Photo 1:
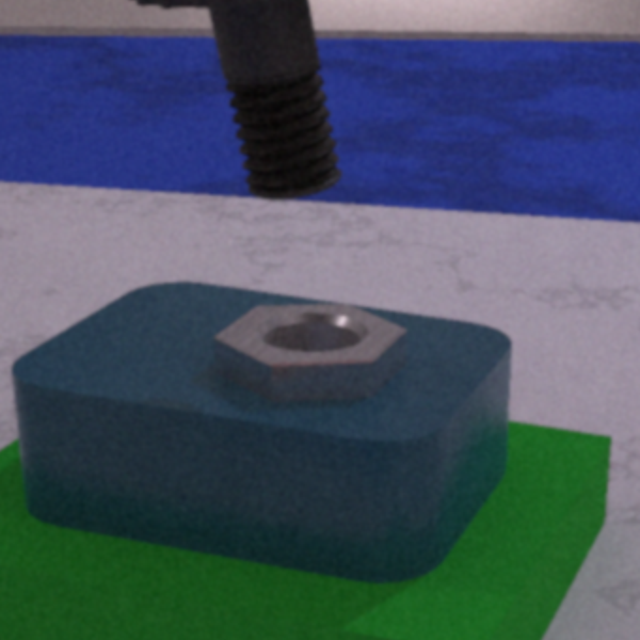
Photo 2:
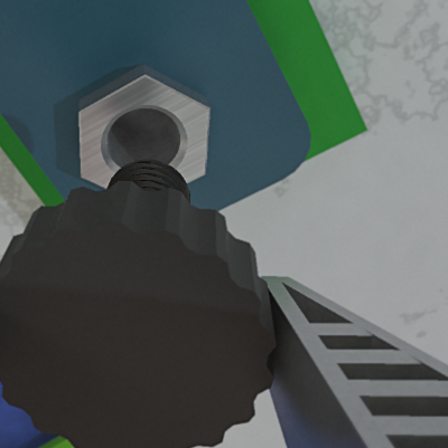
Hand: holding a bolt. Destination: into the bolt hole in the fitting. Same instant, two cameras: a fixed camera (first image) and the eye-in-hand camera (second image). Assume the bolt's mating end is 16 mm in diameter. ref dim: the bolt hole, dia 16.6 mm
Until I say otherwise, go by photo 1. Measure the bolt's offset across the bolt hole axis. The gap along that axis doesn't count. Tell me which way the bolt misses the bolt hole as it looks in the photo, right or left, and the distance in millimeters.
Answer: Left, 2.3 millimeters

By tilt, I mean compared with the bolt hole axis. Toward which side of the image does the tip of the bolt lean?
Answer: Right

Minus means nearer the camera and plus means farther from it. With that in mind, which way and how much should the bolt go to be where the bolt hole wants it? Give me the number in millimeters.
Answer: -1.1 mm

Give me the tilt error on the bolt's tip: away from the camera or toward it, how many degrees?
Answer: Away from the camera, 2°

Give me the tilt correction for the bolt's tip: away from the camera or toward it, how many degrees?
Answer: Toward the camera, 2°
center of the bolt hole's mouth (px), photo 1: (311, 331)
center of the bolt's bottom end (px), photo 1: (295, 185)
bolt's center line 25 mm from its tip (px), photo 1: (264, 32)
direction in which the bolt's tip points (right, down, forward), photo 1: [0.10, 0.86, 0.50]
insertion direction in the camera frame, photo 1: [-0.06, 0.89, 0.44]
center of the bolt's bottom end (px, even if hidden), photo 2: (148, 195)
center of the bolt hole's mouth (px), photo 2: (144, 144)
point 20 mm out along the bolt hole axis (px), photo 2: (152, 190)
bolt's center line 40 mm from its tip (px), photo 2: (125, 331)
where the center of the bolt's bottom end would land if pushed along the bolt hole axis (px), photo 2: (138, 135)
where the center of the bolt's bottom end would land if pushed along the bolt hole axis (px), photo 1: (298, 329)

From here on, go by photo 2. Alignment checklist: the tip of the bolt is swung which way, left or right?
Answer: right

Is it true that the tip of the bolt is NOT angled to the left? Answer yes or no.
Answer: yes
